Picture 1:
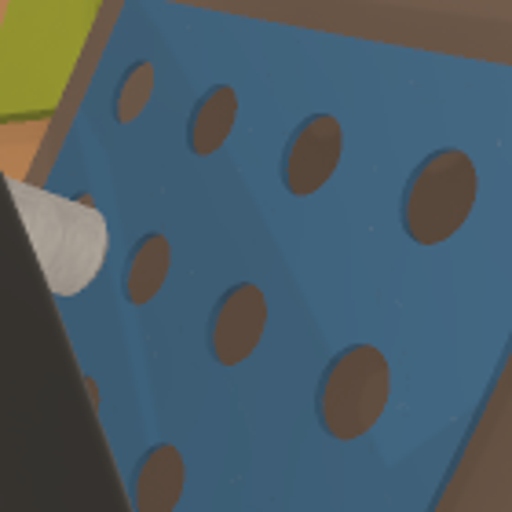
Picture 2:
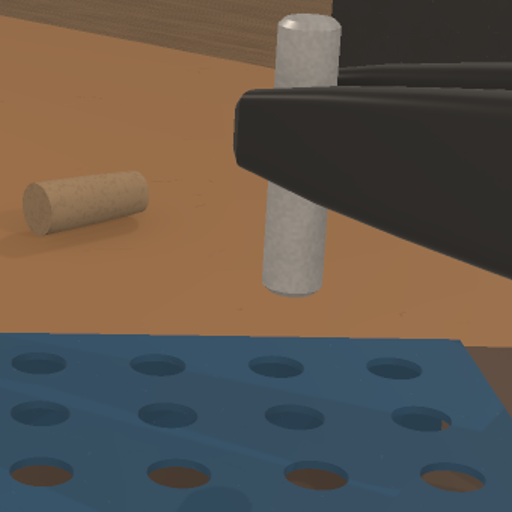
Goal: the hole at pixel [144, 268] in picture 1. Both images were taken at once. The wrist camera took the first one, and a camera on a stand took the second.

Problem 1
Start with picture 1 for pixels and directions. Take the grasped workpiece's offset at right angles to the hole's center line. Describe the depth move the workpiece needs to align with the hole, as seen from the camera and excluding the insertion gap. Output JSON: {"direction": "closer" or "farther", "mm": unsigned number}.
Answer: {"direction": "farther", "mm": 23.1}
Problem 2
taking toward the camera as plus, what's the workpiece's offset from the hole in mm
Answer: +23.1 mm
